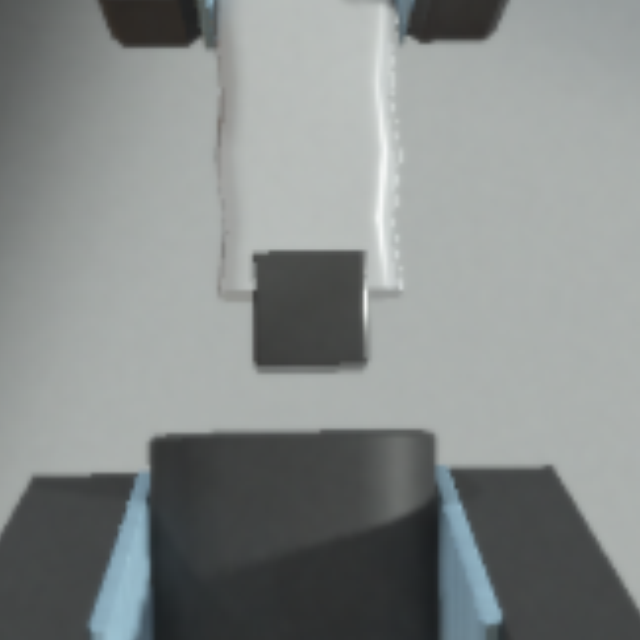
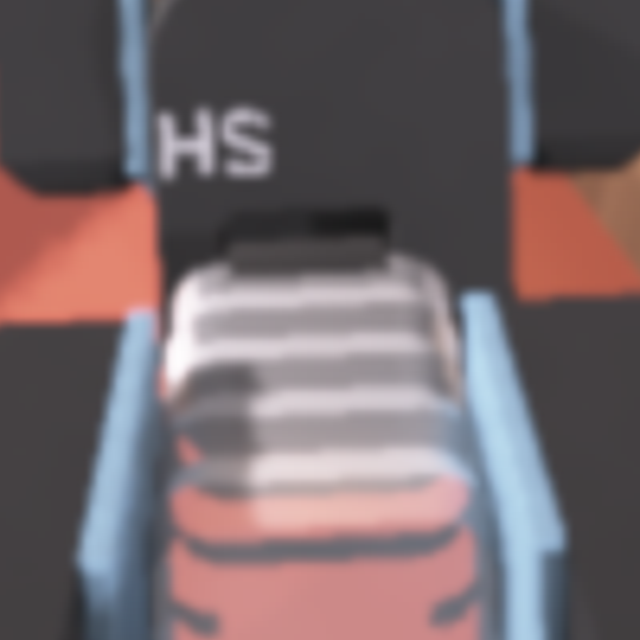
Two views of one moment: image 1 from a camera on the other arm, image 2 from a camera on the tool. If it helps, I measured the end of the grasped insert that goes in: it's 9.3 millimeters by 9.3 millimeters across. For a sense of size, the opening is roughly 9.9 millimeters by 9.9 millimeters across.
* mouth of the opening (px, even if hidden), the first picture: [312, 440]
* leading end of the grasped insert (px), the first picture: [311, 369]
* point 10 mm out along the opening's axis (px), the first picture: [310, 318]
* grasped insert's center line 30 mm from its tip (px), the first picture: [304, 4]
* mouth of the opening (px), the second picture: [310, 295]
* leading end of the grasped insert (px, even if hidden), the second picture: [311, 317]
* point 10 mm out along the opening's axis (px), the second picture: [312, 333]
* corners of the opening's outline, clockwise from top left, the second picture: [223, 217], [390, 209], [396, 371], [231, 379]
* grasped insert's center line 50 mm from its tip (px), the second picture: [323, 584]
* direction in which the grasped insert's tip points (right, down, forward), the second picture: [-0.01, -0.23, 0.97]
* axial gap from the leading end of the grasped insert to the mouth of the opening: 5.8 mm
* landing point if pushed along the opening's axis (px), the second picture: [310, 295]
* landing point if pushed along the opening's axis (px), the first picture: [312, 440]
